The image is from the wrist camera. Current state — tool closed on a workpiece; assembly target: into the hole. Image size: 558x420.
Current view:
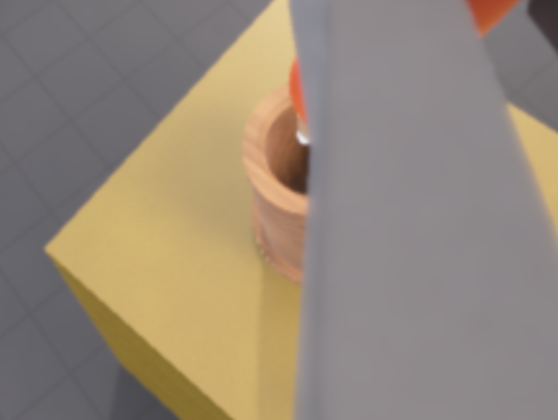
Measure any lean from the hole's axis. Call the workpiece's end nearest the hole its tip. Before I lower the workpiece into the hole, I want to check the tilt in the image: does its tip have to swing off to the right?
Yes
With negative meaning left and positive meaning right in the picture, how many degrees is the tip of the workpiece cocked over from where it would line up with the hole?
-12.3°
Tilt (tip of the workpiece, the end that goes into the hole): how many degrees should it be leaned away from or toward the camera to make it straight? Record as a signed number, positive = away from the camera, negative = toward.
-17.0°
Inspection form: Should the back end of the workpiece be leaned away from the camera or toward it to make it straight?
The back end should be leaned 17.0° away from the camera.
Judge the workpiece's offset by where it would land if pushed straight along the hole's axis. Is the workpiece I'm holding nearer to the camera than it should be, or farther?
It's nearer than it should be.
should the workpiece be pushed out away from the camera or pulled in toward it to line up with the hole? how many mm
pushed out away from the camera, 3 mm
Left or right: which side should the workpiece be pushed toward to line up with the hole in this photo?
right
